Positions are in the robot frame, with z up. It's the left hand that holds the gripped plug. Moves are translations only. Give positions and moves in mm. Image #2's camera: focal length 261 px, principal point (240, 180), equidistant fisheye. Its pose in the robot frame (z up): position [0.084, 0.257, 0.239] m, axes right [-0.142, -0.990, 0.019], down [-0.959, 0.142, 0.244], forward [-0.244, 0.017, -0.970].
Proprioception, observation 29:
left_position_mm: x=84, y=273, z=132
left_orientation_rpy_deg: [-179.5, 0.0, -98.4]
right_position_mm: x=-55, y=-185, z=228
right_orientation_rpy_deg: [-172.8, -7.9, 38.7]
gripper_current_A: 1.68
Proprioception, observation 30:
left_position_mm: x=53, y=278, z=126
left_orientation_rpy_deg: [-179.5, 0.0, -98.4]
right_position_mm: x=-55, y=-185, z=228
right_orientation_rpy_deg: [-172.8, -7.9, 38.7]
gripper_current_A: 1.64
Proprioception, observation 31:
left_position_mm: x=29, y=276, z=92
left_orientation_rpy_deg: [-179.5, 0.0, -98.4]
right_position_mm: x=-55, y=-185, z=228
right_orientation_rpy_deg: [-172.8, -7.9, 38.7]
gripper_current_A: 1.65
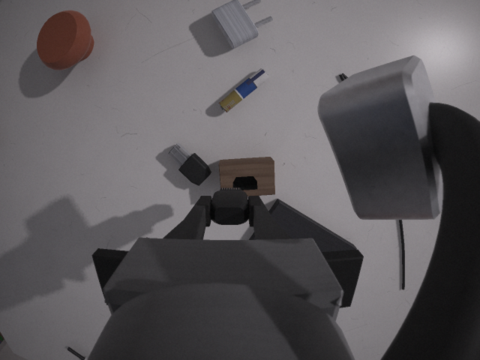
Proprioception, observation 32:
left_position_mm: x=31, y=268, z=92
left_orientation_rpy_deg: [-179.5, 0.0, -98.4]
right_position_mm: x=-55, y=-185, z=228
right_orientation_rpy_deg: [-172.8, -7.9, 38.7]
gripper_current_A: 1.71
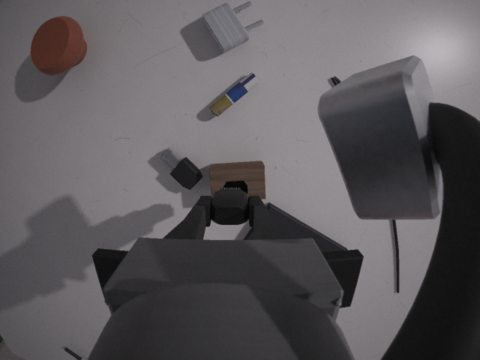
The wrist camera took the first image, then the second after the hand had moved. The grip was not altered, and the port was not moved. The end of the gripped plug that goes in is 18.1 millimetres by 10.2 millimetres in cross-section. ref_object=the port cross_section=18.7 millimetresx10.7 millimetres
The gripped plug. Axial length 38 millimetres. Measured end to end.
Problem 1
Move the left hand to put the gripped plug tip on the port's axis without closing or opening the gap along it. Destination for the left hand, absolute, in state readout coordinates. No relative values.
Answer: x=29, y=265, z=92
